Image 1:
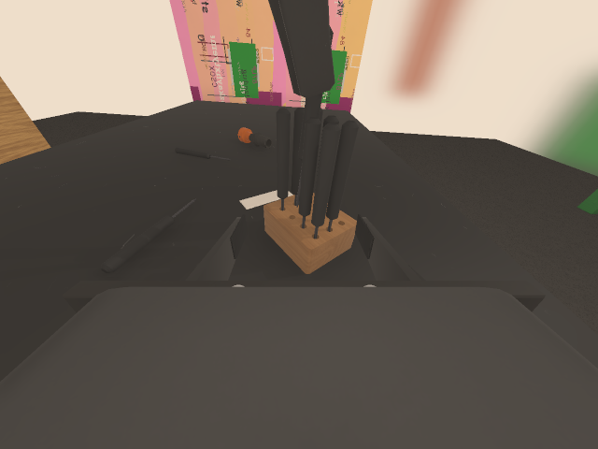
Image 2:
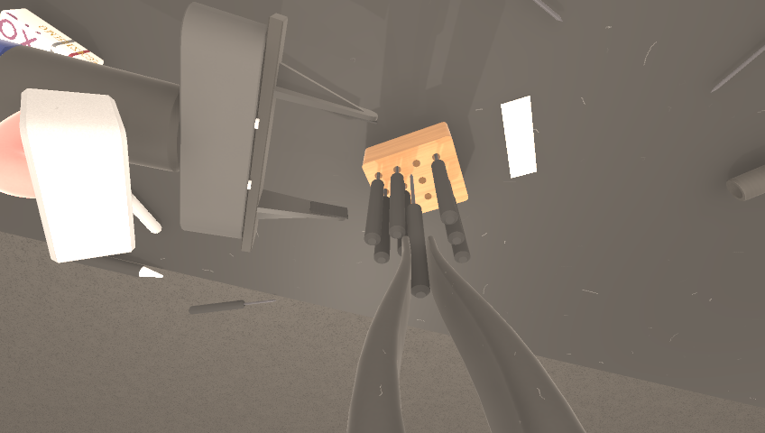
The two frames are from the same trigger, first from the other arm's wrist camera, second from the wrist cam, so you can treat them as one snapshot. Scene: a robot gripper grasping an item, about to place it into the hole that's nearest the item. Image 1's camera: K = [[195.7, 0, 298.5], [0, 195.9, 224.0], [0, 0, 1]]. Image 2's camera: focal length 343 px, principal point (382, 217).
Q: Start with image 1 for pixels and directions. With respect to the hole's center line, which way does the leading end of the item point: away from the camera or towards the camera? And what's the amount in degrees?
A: towards, 2.2°

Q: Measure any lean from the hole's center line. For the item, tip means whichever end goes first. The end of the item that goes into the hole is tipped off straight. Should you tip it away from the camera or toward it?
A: away

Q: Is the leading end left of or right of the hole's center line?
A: right

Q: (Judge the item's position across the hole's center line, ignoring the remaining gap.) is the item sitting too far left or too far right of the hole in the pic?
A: too far right

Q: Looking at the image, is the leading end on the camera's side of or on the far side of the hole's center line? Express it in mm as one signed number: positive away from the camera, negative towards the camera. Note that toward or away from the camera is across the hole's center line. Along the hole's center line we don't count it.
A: -3

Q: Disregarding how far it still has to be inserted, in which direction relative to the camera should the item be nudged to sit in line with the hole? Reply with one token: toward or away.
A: away

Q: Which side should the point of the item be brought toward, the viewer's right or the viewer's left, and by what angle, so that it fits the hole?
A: The viewer's right, 4.3°
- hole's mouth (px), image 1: (292, 217)
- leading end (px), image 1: (297, 207)
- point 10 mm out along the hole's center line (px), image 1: (292, 205)
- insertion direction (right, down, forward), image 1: [-0.06, 0.78, 0.63]
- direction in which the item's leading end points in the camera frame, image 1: [-0.14, 0.79, 0.59]
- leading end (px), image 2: (411, 173)
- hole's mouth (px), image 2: (416, 163)
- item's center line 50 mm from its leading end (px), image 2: (415, 228)
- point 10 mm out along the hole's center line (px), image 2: (417, 170)
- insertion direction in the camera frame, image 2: [0.03, -0.57, 0.82]
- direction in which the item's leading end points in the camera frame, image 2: [0.02, -0.64, 0.77]
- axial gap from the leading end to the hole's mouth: 10 mm
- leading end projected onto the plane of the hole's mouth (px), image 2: (410, 166)
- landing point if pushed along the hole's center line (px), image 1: (296, 219)
